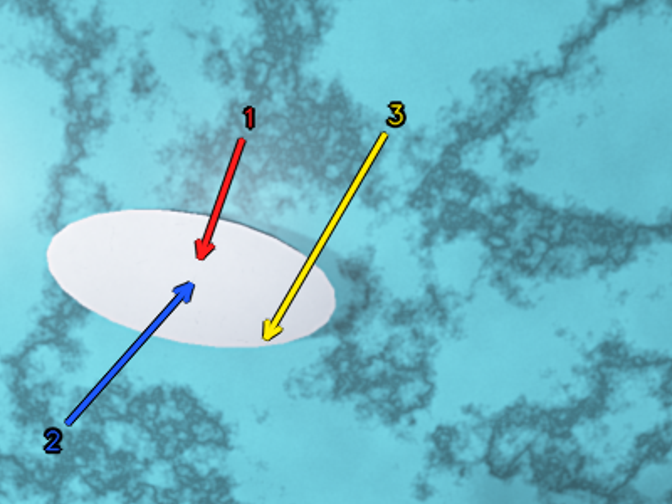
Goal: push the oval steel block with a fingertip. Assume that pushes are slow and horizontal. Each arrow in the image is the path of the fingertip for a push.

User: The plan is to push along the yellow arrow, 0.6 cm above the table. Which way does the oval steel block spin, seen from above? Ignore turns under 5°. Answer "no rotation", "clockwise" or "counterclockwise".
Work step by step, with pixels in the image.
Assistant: The push goes from (384, 134) to (266, 337).
In the image, it goes mostly down.
The center of mass is at (194, 276).
The push's line passes right of the center of mass.
Pushing down, right of the center of mass, turns it clockwise.
Answer: clockwise
